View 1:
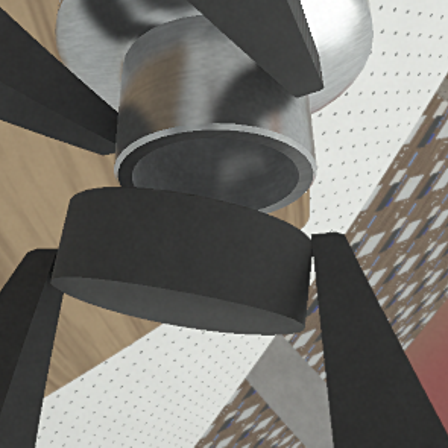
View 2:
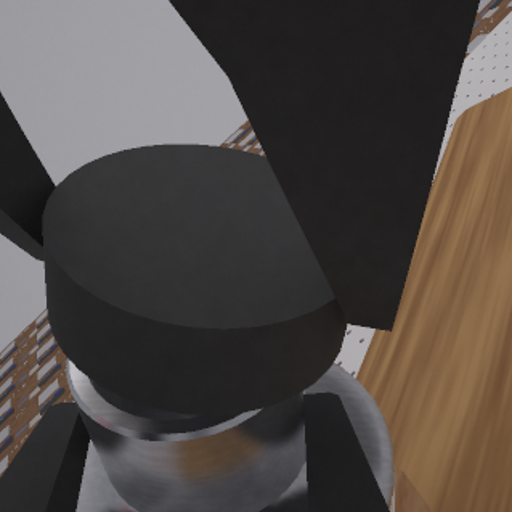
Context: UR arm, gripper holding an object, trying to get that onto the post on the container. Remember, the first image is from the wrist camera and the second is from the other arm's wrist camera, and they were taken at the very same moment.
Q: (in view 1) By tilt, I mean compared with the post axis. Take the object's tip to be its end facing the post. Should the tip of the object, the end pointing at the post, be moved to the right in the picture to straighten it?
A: No
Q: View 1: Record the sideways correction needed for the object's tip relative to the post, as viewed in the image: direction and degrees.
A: Left, 10°
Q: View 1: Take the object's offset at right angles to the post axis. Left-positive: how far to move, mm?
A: -4 mm
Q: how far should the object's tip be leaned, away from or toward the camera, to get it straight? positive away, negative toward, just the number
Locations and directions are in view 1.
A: +9°
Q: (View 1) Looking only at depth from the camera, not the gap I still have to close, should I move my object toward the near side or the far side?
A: Toward the near side.
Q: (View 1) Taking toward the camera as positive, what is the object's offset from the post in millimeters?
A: -1 mm
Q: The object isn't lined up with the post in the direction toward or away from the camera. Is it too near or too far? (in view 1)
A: Too far
